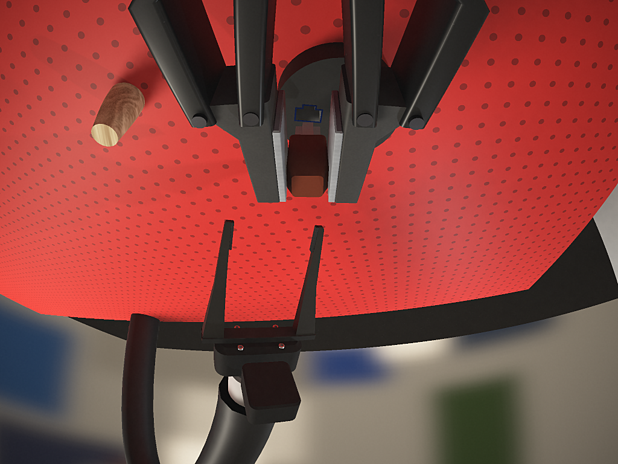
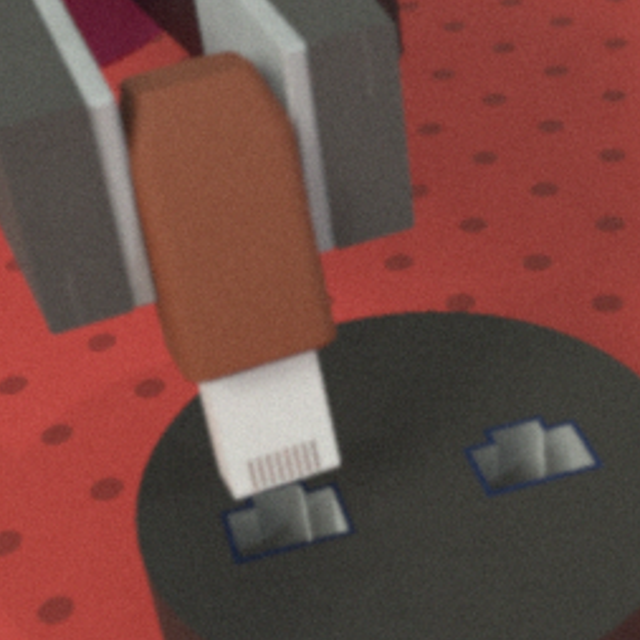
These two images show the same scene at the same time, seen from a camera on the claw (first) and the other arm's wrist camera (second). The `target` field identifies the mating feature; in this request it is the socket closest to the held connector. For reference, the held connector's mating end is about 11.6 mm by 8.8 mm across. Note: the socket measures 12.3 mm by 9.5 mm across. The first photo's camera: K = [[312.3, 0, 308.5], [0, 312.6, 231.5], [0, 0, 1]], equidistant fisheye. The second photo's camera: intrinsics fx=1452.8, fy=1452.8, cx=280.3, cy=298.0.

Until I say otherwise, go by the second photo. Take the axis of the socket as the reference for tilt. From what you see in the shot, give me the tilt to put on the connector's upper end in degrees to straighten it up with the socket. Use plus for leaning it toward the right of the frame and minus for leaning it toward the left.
2.6°

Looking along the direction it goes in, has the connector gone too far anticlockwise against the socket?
Yes

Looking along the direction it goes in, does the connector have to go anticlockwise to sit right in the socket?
No

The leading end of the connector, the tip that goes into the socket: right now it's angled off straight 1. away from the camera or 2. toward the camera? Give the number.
2

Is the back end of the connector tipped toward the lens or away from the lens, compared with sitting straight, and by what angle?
Away from the lens, 13.3°

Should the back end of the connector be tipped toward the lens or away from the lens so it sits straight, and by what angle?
Toward the lens, 13.3°

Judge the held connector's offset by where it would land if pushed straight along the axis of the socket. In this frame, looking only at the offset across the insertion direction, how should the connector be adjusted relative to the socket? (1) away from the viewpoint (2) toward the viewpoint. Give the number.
1

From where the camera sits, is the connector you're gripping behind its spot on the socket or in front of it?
In front

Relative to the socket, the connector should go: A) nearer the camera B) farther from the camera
B
